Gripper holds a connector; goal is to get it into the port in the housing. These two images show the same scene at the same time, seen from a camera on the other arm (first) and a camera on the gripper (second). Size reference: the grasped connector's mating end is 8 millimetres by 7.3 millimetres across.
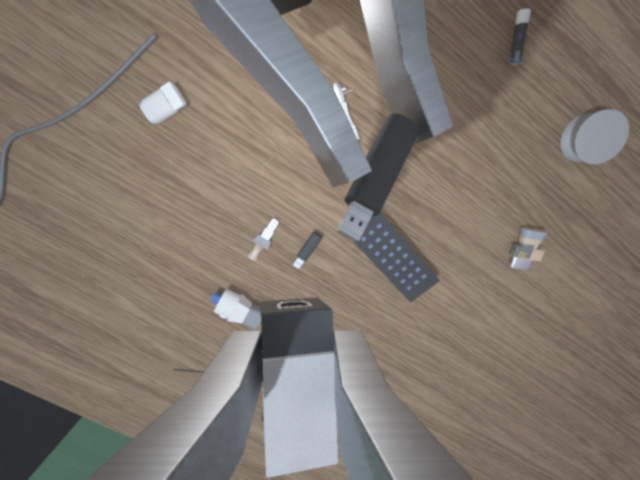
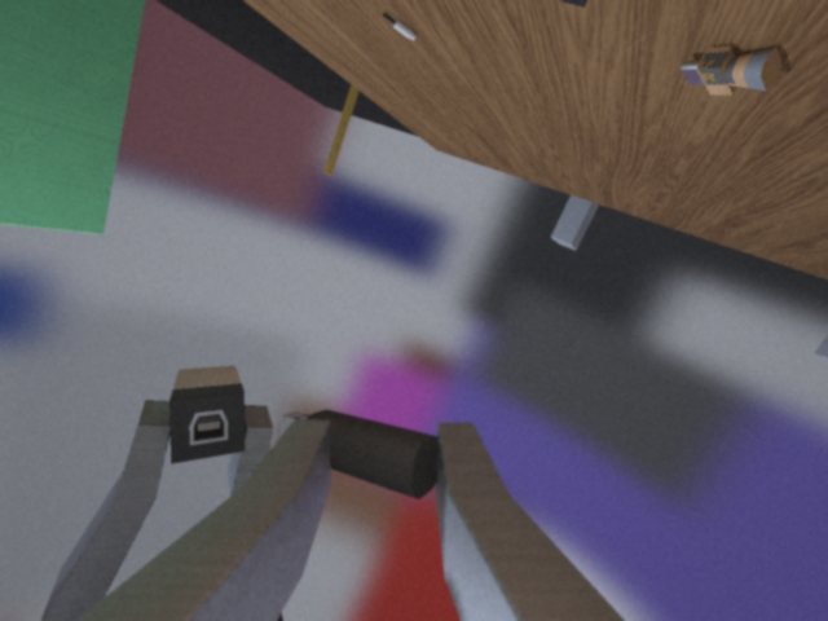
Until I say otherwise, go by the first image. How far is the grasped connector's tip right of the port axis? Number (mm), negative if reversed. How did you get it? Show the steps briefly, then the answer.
Leading end at (346, 236), port at (293, 304)
Gap along the axis ≈ 22.0 mm
Pushed straight in, it lands at (348, 297)
Its miss has a component of 55.0 px right
Scale that way ≈ 2.9 px/mm
Offset = 55.0 / 2.9 = 19.0 mm
So: 19.0
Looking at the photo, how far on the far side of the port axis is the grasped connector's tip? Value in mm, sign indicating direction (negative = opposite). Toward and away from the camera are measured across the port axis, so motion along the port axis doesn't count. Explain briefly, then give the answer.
The first image: leading end at (346, 236), port at (293, 304)
The second image: leading end at (287, 425), port at (209, 427)
Let g be the gap along the axis, d the offset away from the first image's camera, and s the offset to the right in the first image
s ≈ 19.0 mm
In the first image it looks 23.0 mm out along the axis: 0.98 g + 0.19 d - 0.02 s = 23.0
In the second image it looks 2.9 mm out along the axis: 0.32 g - 0.92 d + 0.22 s = 2.9
Solving: g = 22.1 mm, d = 9.1 mm
So: 9.1
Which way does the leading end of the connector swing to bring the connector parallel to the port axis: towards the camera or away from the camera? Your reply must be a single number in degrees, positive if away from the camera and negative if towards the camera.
7
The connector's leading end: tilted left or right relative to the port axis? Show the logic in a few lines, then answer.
Leading end at (346, 236)
30 mm back along its center line: (381, 165)
If it were straight, that would be at (343, 153)
The difference has a component of 39.2 px right
At about 2.71 px/mm, that's 39.2 / 2.71 = 14.5 mm
Its rear end leans asin(14.5 / 30) = 29° that way, so its leading end points left
So: Left
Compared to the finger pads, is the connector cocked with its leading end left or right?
Left
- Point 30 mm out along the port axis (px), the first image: (290, 213)
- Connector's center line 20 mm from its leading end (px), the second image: (338, 440)
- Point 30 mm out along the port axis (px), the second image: (210, 466)
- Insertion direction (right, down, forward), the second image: [-0.48, -0.06, 0.88]
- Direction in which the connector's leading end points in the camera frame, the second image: [-0.85, -0.04, 0.52]
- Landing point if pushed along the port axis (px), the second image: (275, 404)
